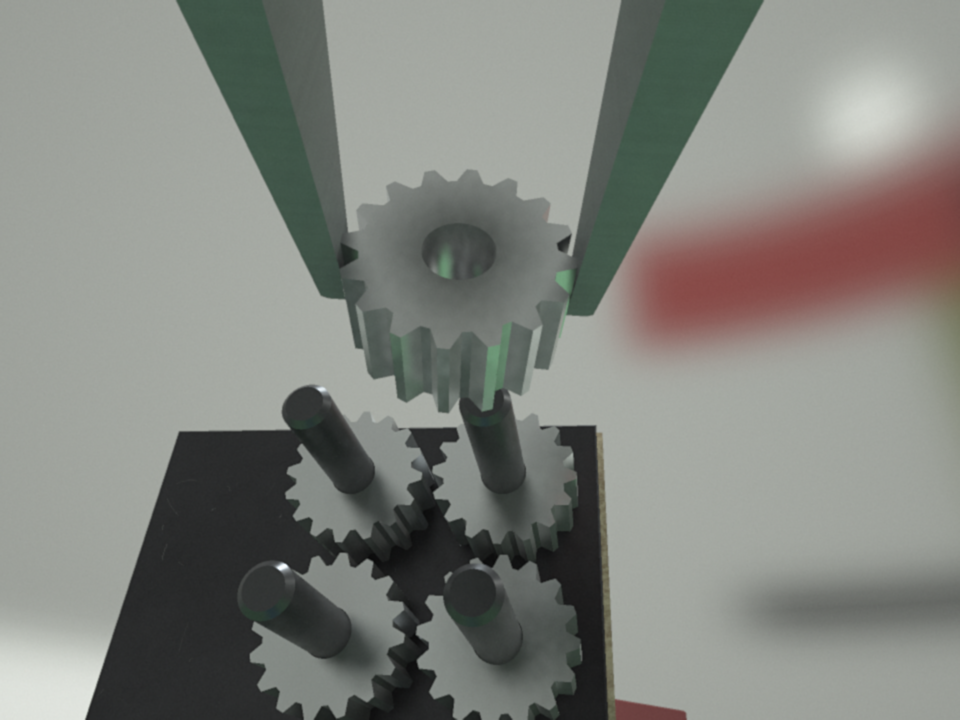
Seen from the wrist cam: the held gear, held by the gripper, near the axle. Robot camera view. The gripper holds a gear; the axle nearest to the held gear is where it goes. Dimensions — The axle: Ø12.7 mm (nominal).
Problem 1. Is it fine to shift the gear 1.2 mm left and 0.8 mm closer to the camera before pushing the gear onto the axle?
No. That move goes the wrong way. Tilt the gear's tail end 10 deg left and 3 deg farther from the camera, pivoting on its leading end. Move the gear 1.2 mm right and 0.8 mm closer to the camera. Then push it straight on.
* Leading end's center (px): (457, 322)
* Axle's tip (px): (484, 399)
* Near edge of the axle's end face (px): (488, 416)
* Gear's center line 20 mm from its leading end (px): (458, 255)
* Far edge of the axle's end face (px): (479, 383)
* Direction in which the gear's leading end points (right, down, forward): [-0.04, 0.54, 0.84]
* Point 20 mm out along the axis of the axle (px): (471, 353)
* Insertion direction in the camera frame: [0.14, 0.54, 0.83]
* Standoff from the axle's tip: 30.7 mm
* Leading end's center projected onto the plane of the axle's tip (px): (478, 398)
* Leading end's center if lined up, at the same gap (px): (463, 323)
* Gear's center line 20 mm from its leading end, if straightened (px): (438, 255)
